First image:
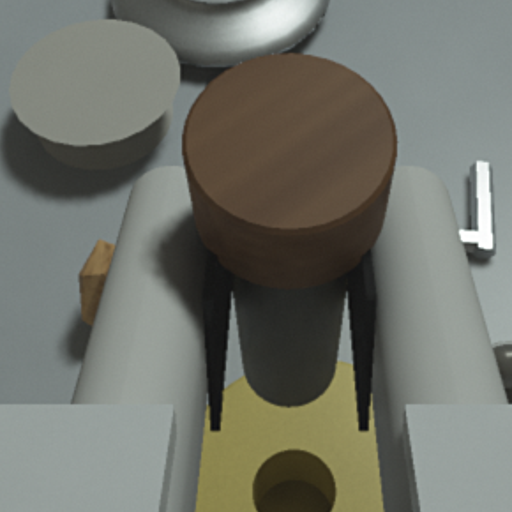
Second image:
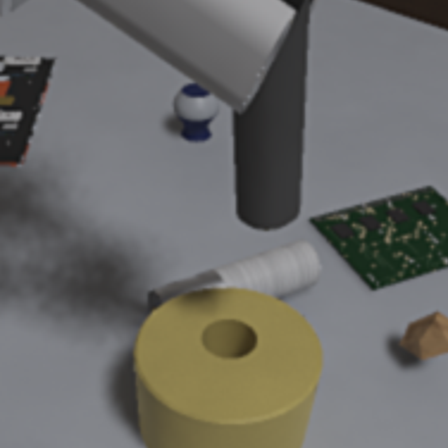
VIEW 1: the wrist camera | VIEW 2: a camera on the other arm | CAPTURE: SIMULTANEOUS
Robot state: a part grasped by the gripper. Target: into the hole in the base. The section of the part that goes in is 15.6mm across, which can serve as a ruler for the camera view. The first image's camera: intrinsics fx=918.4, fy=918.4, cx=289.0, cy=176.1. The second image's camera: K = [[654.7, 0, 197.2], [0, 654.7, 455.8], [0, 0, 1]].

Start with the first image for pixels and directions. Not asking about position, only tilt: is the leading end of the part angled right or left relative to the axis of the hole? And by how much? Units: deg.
0 deg

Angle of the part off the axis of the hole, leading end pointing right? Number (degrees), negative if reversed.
0

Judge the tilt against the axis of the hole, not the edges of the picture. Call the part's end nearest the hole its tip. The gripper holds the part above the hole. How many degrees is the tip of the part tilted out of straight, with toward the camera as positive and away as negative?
-6°

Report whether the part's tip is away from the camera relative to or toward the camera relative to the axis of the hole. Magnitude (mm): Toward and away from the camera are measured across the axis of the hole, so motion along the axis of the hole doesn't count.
7.2 mm away

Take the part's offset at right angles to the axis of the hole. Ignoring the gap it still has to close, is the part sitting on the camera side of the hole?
No
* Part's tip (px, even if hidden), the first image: [289, 363]
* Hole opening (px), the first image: [294, 490]
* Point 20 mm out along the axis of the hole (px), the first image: [293, 455]
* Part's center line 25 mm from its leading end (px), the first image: [289, 306]
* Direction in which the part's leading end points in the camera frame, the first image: [0.00, 0.51, 0.86]
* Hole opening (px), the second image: [229, 338]
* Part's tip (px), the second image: [268, 215]
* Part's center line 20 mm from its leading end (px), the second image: [268, 134]
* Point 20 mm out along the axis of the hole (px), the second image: [233, 285]
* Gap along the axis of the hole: 43.6 mm
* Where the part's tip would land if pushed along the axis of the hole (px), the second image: [252, 344]
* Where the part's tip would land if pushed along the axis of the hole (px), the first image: [291, 455]

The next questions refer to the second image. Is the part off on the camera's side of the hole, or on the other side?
the camera's side

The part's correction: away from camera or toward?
Away from the camera.
